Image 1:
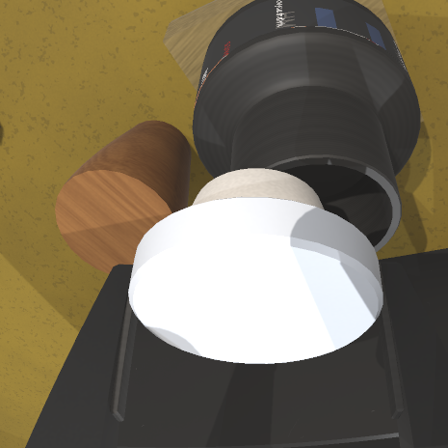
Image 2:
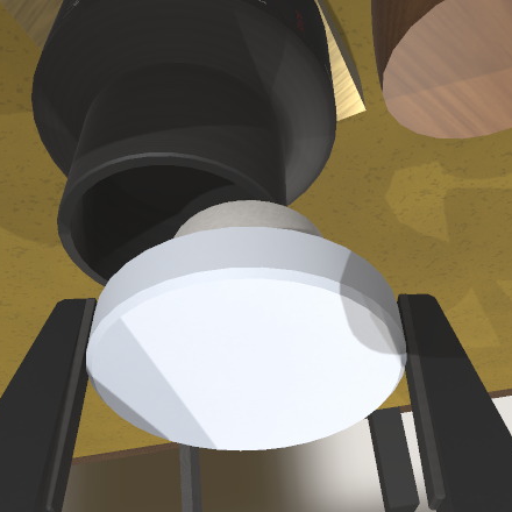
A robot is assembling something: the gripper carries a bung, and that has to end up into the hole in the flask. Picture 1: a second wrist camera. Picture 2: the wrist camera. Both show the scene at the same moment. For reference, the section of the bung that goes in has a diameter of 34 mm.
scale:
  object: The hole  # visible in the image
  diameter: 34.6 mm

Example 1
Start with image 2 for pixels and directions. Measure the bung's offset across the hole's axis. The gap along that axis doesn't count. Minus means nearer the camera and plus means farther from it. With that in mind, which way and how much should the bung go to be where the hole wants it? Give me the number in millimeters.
-2 mm
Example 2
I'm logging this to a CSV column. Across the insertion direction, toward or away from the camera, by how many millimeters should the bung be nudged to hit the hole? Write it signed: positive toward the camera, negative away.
2
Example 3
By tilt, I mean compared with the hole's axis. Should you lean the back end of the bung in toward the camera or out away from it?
away
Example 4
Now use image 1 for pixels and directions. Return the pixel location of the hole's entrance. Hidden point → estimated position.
[315, 222]
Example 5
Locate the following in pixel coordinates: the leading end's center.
[257, 213]
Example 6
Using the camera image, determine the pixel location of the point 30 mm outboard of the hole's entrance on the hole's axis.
[325, 343]
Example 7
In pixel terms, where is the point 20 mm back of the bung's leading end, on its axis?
[255, 294]
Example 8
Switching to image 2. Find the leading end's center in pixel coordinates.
[249, 258]
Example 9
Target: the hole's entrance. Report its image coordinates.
[174, 240]
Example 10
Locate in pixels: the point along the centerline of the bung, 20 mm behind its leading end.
[249, 352]
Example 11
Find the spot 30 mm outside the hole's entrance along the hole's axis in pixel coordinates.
[155, 399]
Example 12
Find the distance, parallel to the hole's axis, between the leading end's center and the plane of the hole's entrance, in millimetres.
1 mm
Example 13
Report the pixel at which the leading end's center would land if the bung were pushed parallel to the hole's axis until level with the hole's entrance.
[249, 254]
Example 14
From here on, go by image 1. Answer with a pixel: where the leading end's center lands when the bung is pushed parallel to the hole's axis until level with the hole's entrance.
[257, 210]
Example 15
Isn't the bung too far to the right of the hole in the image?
No
